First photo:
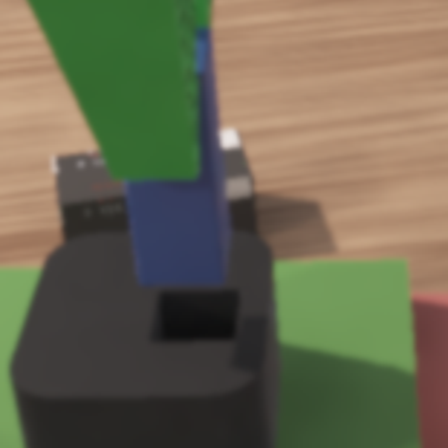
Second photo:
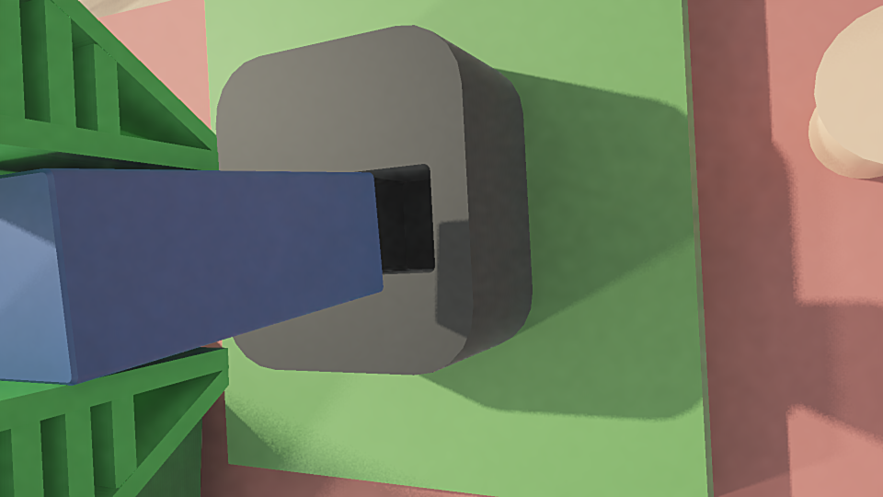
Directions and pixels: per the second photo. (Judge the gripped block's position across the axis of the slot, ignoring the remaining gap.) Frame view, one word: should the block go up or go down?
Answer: up

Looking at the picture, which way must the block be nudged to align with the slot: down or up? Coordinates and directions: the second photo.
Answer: Up

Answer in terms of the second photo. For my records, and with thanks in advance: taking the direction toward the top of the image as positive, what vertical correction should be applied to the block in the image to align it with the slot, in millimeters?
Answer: +2.3 mm

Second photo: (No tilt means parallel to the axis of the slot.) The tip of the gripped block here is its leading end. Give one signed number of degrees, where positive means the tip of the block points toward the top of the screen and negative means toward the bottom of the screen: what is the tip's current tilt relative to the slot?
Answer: 4

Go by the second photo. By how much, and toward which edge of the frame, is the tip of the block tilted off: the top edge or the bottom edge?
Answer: 4° toward the top edge

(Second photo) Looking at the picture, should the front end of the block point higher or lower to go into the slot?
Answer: lower
